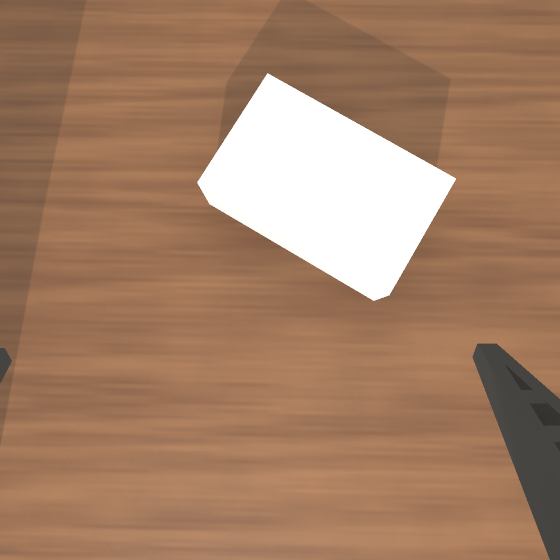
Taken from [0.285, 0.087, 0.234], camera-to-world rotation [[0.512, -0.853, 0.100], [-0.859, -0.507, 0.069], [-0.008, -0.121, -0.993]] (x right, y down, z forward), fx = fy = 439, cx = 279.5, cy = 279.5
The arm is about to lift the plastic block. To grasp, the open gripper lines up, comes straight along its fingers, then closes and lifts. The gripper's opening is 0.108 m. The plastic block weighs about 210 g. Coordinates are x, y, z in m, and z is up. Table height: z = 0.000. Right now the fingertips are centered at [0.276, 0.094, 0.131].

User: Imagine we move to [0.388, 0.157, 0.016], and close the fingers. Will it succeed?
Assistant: No.

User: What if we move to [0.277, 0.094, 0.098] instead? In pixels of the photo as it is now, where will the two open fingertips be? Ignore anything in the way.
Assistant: [75, 348] and [429, 344]

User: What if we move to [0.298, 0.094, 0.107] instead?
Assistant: [102, 286] and [473, 282]

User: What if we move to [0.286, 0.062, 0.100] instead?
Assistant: [176, 374] and [538, 371]
